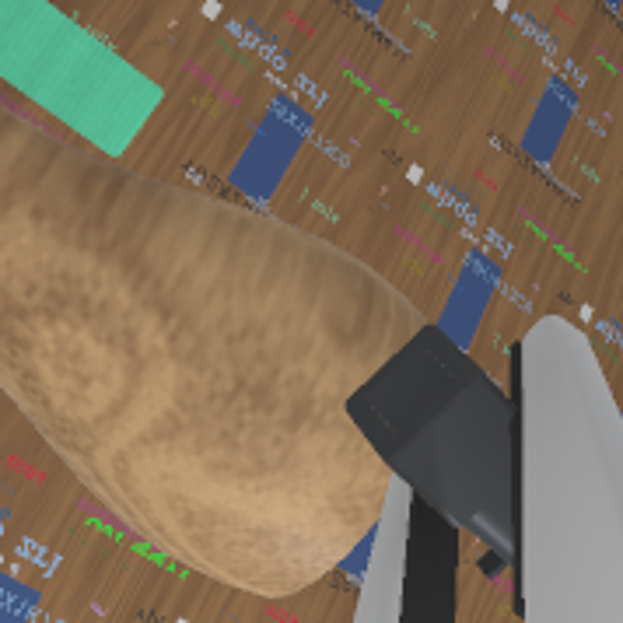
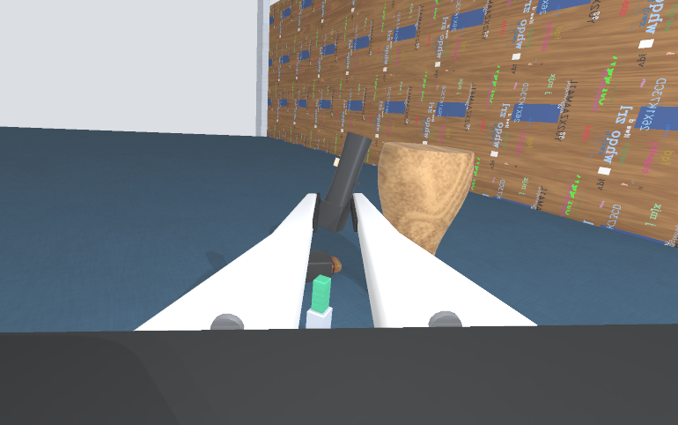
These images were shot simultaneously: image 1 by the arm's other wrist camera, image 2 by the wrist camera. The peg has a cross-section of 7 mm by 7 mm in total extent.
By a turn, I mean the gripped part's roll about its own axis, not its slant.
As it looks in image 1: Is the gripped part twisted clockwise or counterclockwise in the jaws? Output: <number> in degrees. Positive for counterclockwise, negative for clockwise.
23
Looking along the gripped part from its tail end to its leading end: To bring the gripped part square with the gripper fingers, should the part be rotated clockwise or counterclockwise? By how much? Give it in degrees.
counterclockwise, 23 degrees
